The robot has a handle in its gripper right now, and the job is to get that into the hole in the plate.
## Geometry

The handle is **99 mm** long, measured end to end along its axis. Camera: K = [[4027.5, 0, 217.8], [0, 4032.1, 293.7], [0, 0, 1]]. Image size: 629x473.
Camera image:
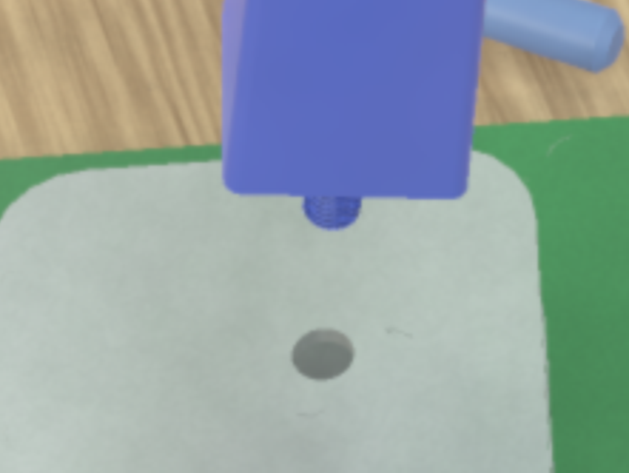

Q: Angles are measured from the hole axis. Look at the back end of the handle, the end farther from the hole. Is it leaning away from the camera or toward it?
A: Toward it

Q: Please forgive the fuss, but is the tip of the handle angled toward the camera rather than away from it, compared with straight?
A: No

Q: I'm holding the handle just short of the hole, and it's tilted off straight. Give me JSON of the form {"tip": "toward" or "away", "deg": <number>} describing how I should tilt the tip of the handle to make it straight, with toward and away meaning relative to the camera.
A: {"tip": "toward", "deg": 3}

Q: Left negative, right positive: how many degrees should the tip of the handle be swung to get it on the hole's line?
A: 9°

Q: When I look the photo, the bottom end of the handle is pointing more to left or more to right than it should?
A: left

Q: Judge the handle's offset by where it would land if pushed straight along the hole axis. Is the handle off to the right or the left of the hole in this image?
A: The right
